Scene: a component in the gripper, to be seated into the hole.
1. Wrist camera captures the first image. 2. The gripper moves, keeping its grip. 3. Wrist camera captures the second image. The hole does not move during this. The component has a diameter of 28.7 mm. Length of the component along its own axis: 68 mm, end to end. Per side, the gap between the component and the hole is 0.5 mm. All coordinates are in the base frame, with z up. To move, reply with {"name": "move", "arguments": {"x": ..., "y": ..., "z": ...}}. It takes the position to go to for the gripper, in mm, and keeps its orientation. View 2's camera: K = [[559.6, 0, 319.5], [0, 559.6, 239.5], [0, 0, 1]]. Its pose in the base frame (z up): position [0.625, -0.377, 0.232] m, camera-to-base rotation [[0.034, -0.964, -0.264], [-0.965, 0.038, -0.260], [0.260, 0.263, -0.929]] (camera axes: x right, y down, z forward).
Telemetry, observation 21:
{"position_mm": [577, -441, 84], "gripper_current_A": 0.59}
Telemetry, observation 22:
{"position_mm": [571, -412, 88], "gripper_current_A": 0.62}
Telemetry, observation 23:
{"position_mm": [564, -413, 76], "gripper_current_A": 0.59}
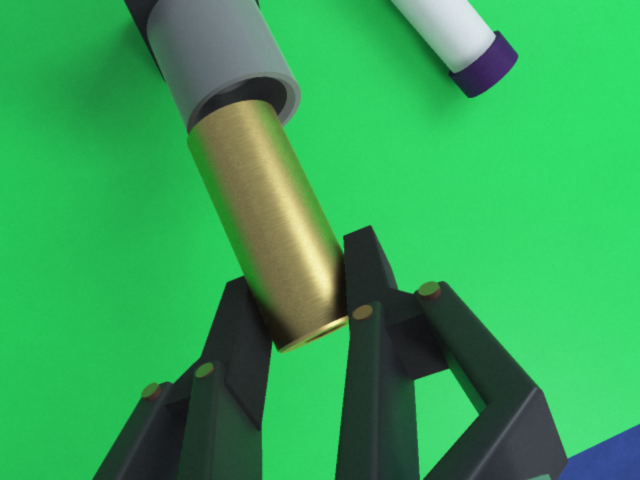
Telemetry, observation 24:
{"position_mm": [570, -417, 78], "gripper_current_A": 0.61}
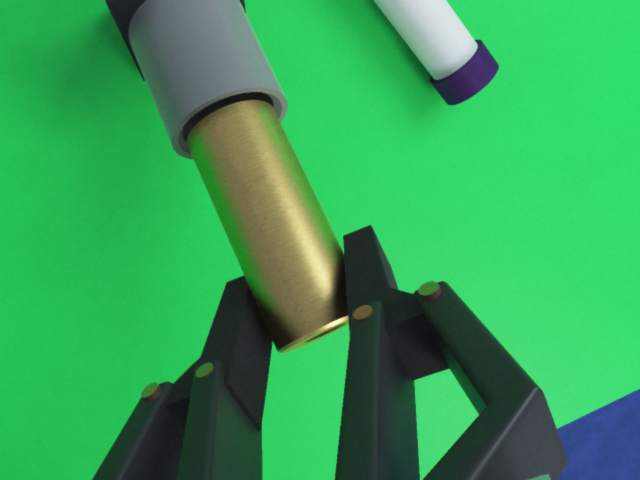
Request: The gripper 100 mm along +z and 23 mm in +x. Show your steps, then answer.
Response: Now at [570, -417, 78]
Move by [23, 0, 100]
x: 570 + 23 = 593
y: -417 + 0 = -417
z: 78 + 100 = 178
Answer: {"name": "move", "arguments": {"x": 593, "y": -417, "z": 178}}

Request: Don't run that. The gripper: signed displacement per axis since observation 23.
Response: [6, -4, 2]

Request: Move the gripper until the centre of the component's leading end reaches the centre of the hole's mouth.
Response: {"name": "move", "arguments": {"x": 571, "y": -417, "z": 78}}
